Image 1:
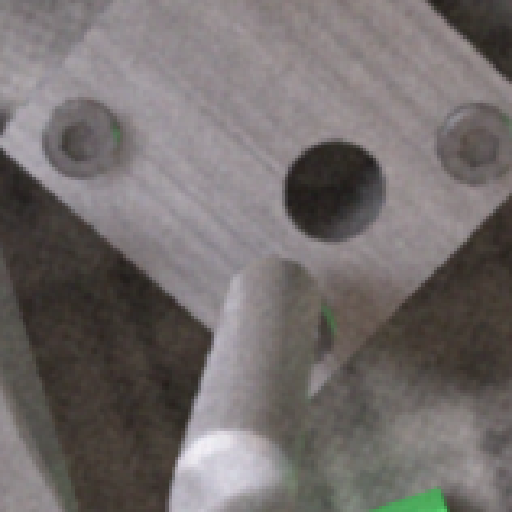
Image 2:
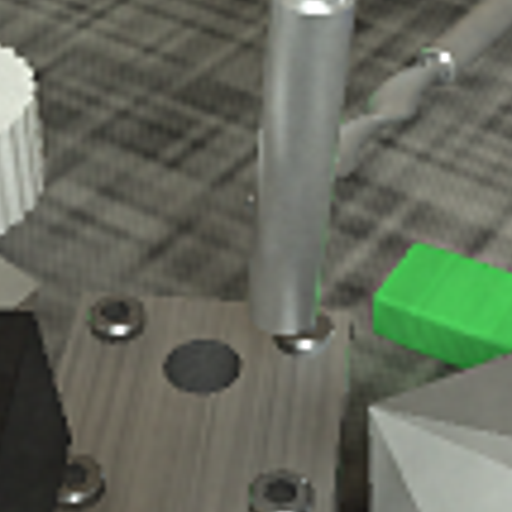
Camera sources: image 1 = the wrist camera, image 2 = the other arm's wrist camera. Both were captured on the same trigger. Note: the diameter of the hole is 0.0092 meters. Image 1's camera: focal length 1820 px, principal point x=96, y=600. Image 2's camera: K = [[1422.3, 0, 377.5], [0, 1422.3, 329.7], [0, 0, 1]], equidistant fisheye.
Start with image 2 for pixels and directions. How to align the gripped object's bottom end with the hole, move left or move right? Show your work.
Leading end at x=281, y=314, hole at x=202, y=366
Gap along the axis ≈ 7.9 mm
Pushed straight in, it lands at x=281, y=364
Its miss has a component of 79.2 px right
Scale that way ≈ 8.53 px/mm
Offset = 79.2 / 8.53 = 9.3 mm
Answer: left
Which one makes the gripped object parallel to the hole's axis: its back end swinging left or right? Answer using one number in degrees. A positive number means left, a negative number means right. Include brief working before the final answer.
Leading end at x=281, y=314
30 mm back along its center line: x=302, y=102
If it were straight, that would be at x=282, y=93
The difference has a component of 19.7 px right
At about 10.03 px/mm, that's 19.7 / 10.03 = 2.0 mm
Its back end leans asin(2.0 / 30) = 4° that way, so its leading end points left
Answer: 4
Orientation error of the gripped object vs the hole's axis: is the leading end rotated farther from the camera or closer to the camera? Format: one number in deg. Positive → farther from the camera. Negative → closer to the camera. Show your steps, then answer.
If it were straight, the gripped object would be seen about 47° from end-on
It's seen about 45° from end-on
Its back end leans 47 - 45 = 2° closer to the camera, so its leading end points farther from the camera
Answer: 2
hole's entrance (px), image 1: x=334, y=192
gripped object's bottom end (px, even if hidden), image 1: x=274, y=299
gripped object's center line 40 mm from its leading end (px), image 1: x=238, y=470
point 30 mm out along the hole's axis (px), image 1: x=352, y=277
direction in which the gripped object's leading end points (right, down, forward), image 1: [0.15, -0.44, 0.89]
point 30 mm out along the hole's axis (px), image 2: x=192, y=158
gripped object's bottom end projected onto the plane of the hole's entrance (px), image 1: x=273, y=276
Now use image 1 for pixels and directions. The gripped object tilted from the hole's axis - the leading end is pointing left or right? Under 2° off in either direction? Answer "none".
right
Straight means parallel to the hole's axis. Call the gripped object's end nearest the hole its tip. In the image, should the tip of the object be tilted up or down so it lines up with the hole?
down
